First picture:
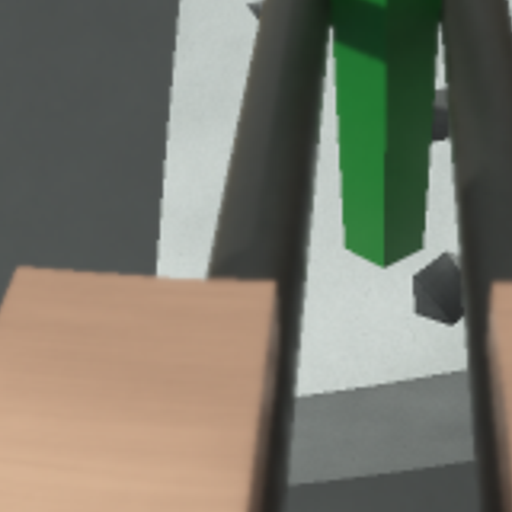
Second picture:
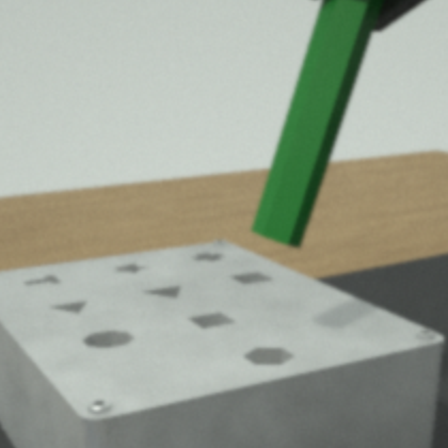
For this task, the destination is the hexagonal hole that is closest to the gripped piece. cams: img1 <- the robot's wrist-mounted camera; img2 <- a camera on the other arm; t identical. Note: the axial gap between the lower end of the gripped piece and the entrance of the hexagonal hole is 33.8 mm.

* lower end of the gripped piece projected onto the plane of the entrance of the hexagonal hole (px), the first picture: [450, 308]
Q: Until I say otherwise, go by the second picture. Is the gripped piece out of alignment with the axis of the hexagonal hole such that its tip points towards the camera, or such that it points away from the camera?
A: towards
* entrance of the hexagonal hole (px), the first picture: [448, 288]
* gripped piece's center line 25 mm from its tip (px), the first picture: [384, 150]
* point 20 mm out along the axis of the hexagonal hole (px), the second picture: [268, 287]
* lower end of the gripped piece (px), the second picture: [275, 239]
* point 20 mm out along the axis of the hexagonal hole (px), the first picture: [411, 242]
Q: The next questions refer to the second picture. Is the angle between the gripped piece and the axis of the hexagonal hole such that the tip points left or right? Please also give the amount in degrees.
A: 19 degrees left
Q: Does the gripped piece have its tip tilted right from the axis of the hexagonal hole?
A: no
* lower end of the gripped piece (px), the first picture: [384, 228]
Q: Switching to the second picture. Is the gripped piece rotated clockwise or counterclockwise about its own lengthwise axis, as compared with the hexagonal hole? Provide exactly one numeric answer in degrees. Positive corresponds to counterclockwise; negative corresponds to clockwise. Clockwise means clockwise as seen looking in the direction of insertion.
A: -3
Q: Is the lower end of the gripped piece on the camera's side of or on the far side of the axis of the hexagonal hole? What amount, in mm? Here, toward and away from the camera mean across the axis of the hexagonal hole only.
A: 3.5 mm to the camera's side
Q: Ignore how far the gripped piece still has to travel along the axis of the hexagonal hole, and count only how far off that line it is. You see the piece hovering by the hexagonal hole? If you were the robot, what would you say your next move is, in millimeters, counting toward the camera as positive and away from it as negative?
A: -3.5 mm
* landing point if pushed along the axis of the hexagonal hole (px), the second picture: [276, 360]
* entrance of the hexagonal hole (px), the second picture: [268, 355]
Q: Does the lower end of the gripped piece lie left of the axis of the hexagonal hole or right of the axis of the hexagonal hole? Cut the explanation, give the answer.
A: right
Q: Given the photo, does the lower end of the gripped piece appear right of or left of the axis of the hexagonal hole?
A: right
